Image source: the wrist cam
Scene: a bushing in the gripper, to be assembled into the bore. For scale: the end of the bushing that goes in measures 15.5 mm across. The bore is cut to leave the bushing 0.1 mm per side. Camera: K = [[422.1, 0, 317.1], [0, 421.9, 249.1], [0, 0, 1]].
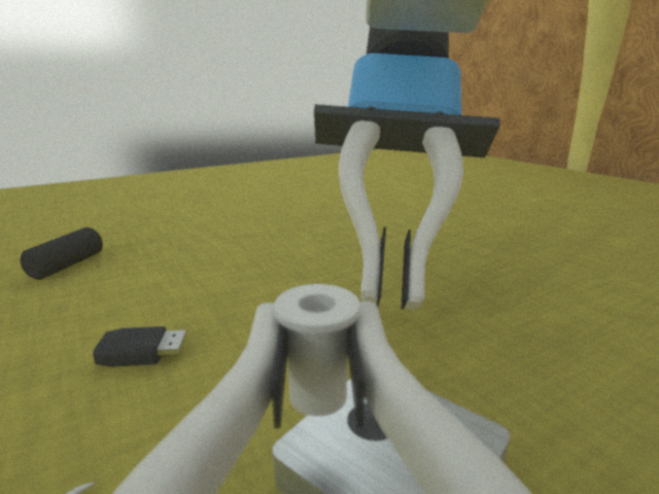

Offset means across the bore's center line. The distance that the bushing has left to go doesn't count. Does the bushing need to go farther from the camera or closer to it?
Farther from the camera, by 9.7 mm.
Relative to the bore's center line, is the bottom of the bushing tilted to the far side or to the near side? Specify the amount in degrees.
0.0°
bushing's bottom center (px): (318, 395)
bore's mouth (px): (372, 420)
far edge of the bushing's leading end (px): (320, 377)
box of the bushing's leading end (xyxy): [289, 377, 346, 416]
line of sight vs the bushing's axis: 49.3°
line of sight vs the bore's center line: 46.6°
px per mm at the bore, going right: 3.3
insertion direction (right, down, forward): [0.01, 0.93, 0.37]
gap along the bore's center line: 17.0 mm
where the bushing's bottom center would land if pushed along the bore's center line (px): (318, 443)
